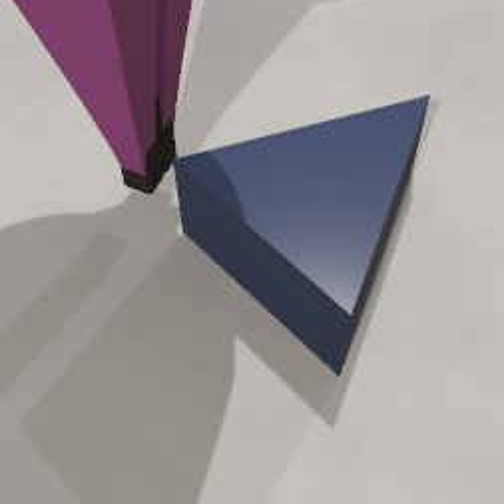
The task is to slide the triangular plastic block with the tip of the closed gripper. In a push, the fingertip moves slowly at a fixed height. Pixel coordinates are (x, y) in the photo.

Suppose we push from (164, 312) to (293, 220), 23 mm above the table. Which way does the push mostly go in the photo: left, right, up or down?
right

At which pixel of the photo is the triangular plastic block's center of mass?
(316, 219)

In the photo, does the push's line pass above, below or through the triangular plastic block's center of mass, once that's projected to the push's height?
Through it

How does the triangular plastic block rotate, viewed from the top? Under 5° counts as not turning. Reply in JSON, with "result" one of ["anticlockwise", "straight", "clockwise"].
{"result": "straight"}
